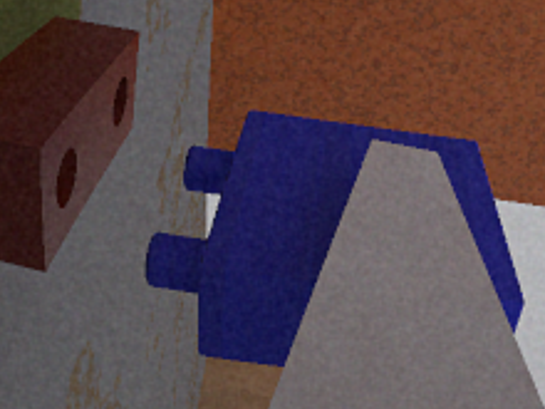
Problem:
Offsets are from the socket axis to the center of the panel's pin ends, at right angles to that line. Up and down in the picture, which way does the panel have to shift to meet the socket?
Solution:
Up
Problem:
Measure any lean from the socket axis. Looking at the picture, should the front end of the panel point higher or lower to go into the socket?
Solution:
higher
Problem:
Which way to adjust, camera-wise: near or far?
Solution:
Near.
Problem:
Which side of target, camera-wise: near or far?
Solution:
Far.
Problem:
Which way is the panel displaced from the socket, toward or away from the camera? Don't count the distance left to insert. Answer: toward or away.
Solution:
away
